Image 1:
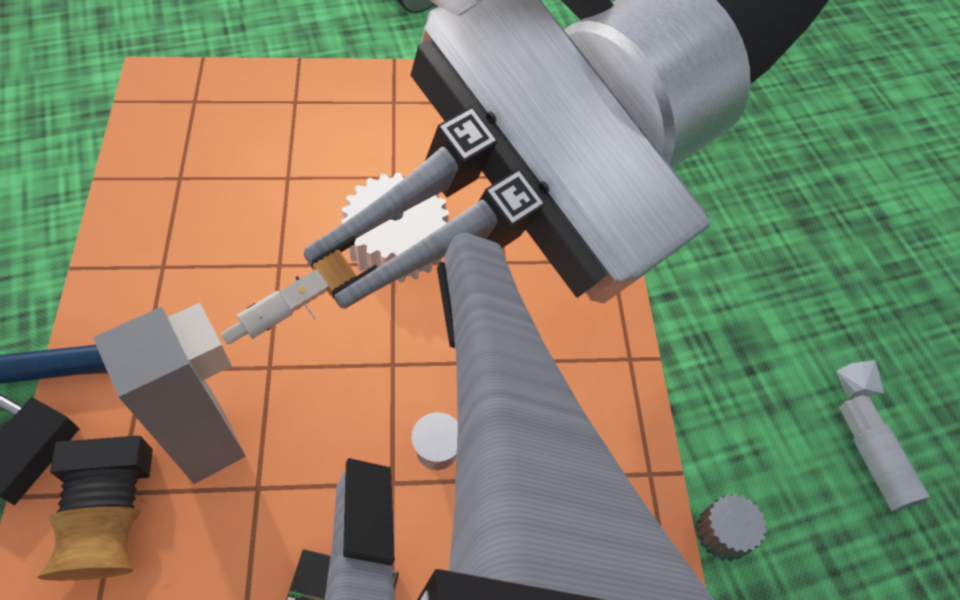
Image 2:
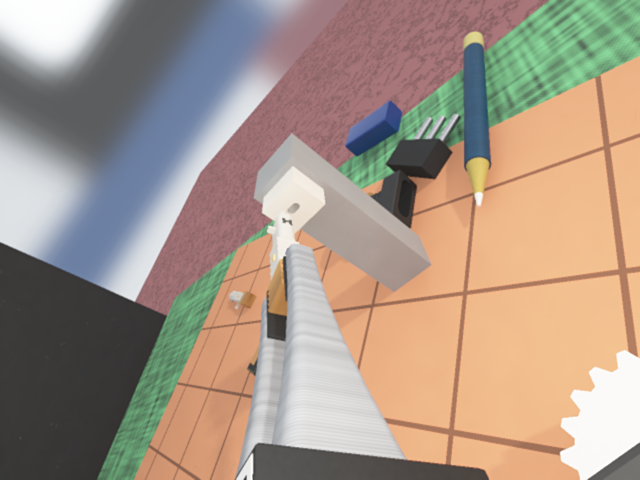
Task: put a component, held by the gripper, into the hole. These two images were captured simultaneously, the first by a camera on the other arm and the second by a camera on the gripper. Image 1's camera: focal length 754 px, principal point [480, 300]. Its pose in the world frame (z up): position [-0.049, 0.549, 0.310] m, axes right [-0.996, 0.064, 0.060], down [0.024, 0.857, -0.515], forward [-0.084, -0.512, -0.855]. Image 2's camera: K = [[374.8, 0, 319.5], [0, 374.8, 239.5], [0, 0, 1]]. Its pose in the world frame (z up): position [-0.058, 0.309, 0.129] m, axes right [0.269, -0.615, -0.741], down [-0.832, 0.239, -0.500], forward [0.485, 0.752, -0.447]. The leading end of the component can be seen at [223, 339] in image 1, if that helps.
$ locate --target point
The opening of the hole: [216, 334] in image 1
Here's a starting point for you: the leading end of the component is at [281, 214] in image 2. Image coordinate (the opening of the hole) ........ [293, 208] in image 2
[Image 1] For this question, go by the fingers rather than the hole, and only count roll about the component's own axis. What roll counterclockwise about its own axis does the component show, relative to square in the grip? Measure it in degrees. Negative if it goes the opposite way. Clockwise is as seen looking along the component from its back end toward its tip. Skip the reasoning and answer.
2

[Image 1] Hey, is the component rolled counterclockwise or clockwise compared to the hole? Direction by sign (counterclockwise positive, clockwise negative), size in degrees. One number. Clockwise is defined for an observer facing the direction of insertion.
20

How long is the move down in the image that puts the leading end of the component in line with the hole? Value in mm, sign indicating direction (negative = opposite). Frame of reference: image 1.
-3

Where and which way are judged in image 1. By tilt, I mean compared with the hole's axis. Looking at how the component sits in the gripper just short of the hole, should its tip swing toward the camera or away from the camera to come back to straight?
Its tip should swing 3° away from the camera.

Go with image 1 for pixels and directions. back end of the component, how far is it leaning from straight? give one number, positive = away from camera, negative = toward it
+3°

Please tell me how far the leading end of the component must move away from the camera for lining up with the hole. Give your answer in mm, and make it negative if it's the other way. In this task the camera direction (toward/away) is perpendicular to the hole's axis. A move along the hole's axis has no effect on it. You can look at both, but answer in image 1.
5

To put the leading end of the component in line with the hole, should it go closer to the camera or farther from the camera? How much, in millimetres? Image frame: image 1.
5 mm farther
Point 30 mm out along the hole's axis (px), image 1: [296, 297]
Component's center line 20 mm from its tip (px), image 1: [275, 308]
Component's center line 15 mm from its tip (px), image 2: [282, 234]
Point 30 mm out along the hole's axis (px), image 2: [293, 259]
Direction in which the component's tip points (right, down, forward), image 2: [-0.13, -0.53, 0.84]
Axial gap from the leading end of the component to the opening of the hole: 1 mm
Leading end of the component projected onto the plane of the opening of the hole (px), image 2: [281, 212]
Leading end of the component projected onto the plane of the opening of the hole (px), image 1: [219, 341]
